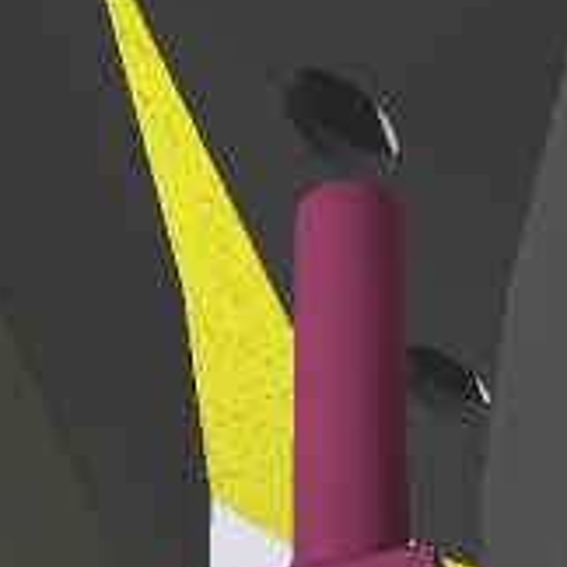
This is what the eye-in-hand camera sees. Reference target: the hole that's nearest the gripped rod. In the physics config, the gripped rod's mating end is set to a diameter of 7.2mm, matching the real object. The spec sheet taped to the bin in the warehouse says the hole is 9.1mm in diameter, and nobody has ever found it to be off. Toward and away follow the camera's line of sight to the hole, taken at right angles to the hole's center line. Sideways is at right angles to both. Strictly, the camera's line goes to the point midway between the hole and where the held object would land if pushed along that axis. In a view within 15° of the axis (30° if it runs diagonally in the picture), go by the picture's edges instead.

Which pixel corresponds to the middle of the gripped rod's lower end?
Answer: (350, 215)
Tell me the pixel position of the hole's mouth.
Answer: (339, 124)
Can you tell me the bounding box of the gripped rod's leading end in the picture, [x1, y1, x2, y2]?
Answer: [302, 180, 398, 248]
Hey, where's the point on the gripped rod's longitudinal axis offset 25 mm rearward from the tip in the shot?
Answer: (350, 538)
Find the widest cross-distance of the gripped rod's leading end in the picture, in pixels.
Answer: 95 px
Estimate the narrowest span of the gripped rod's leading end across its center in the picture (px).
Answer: 67 px
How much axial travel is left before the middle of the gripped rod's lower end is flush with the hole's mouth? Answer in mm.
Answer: 6 mm
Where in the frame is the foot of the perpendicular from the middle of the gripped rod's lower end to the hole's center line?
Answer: (294, 188)
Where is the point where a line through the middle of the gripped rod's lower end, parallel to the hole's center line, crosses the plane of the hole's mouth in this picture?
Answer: (395, 150)
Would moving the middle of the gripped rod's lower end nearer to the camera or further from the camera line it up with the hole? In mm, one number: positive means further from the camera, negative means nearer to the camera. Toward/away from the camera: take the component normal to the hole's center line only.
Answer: 2
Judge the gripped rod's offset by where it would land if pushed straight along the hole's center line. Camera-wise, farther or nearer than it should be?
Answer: Nearer
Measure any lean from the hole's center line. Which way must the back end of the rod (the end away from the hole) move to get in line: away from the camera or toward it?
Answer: Away from the camera
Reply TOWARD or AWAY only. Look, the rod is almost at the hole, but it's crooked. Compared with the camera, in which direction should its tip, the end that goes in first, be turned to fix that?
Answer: TOWARD
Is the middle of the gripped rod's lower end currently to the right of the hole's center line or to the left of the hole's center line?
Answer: right
